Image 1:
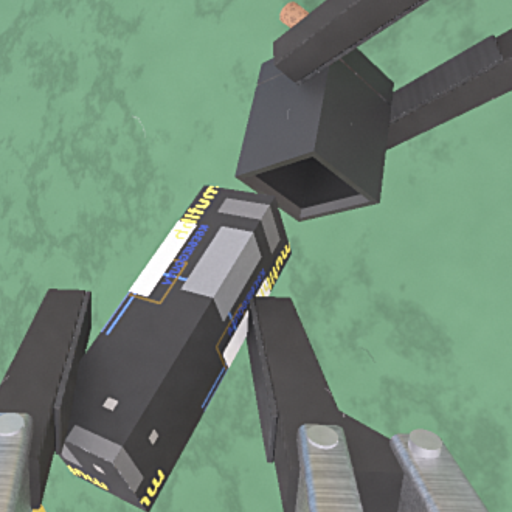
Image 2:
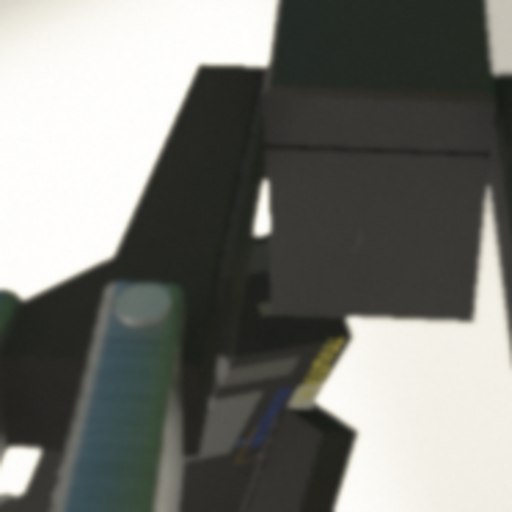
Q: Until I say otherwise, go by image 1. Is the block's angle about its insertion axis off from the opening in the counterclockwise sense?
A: No.
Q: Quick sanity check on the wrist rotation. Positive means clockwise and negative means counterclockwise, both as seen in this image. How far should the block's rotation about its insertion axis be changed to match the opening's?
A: -24°
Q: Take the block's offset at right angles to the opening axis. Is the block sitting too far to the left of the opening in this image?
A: Yes
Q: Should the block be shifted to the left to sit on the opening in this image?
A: No
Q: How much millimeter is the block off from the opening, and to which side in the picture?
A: 12.2 mm to the left
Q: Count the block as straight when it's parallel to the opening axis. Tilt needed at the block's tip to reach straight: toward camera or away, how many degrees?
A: Toward, 11°
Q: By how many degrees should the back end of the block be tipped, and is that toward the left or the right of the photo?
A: 15°, toward the right.
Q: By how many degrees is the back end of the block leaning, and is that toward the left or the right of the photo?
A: 15°, toward the left.
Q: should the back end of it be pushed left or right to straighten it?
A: right
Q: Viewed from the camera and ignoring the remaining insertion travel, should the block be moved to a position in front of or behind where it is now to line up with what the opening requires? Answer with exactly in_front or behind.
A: behind
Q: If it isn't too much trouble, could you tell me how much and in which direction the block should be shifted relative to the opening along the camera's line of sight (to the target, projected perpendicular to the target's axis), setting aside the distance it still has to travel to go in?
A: 7.7 mm away from the camera
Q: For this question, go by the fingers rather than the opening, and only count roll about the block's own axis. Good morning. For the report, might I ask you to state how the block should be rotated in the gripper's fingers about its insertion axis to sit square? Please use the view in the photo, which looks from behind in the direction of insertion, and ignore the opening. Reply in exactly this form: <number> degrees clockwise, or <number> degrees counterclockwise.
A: 22 degrees clockwise
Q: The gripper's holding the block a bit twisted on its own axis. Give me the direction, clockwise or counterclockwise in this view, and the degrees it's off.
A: Counterclockwise, 22°
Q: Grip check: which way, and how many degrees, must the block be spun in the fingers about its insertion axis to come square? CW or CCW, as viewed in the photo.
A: CW 22°
